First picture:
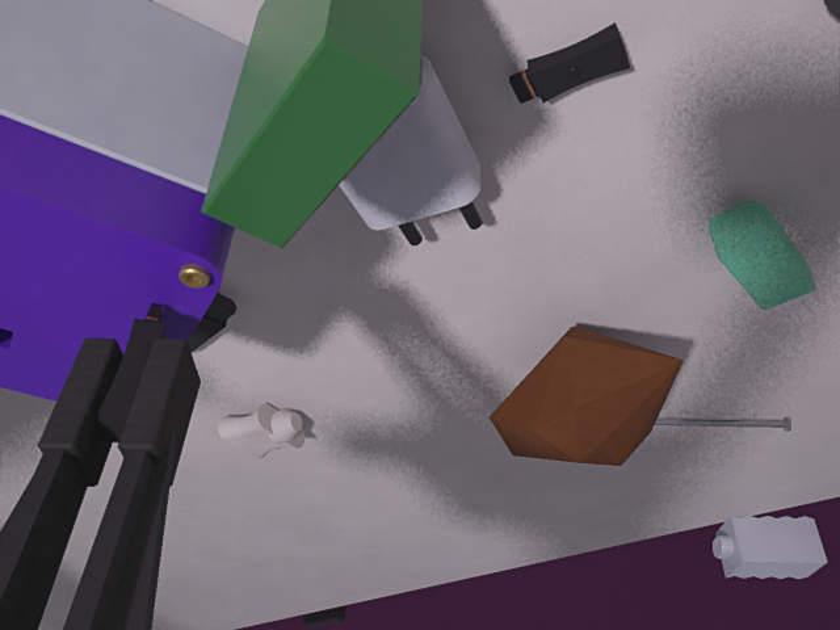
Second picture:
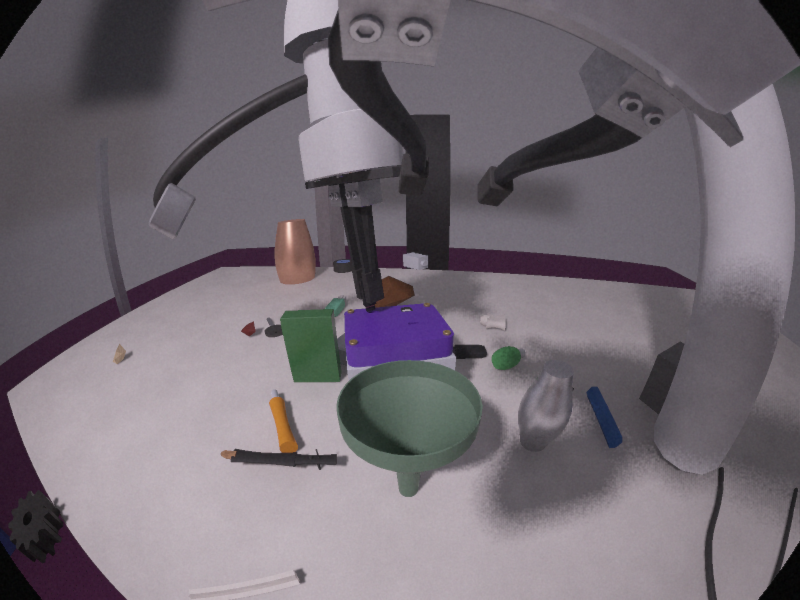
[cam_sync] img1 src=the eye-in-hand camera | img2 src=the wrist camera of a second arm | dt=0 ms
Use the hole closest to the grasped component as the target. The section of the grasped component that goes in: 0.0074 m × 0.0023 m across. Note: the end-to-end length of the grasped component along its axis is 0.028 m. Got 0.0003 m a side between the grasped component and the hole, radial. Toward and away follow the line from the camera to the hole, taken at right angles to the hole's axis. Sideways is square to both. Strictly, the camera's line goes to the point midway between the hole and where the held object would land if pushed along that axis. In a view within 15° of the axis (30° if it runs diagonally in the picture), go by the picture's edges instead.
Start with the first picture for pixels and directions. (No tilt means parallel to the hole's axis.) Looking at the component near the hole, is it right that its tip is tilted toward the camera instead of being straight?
No
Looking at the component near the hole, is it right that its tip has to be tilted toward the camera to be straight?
Yes
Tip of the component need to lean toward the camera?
Yes
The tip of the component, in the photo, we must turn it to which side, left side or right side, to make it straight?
left
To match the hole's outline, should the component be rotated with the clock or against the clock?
with
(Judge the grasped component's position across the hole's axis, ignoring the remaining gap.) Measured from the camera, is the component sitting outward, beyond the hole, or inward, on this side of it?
Inward
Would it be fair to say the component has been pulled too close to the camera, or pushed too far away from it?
pulled
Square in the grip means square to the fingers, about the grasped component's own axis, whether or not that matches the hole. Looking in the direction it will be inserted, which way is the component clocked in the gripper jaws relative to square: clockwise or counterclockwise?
Clockwise
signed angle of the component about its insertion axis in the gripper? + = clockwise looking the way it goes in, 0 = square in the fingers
+16°
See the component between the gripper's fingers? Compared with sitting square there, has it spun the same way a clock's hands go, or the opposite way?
It has spun the same way as a clock's hands, by 16°.
